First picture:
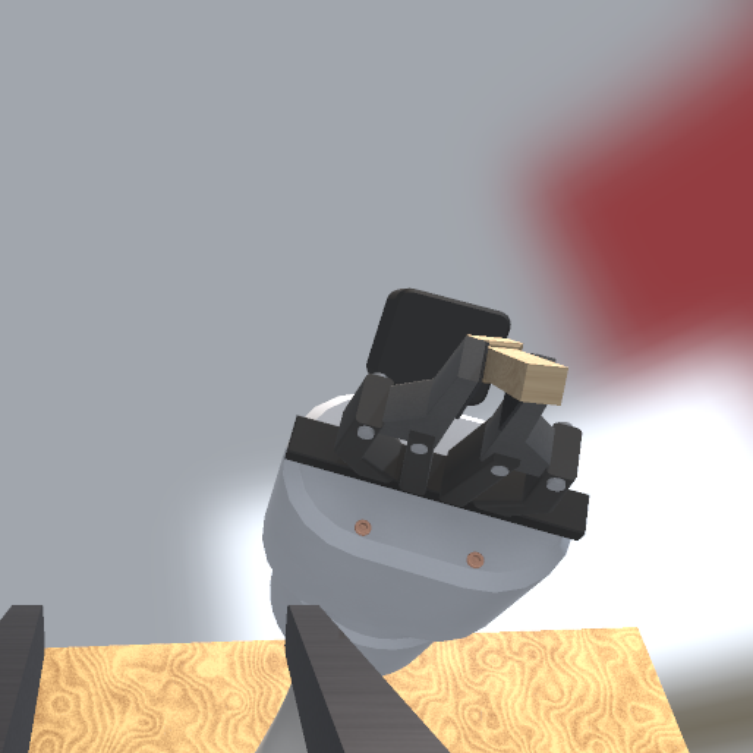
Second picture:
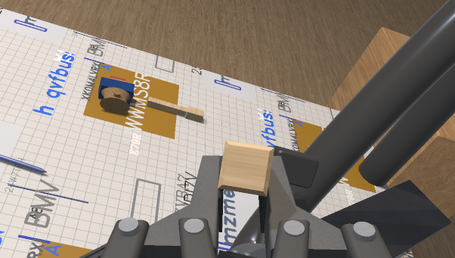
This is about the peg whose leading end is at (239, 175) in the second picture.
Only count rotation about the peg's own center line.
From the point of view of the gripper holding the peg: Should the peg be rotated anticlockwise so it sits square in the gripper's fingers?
yes

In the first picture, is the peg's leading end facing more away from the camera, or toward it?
toward

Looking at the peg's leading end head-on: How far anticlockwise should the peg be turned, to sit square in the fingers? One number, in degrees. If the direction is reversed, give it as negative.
-9
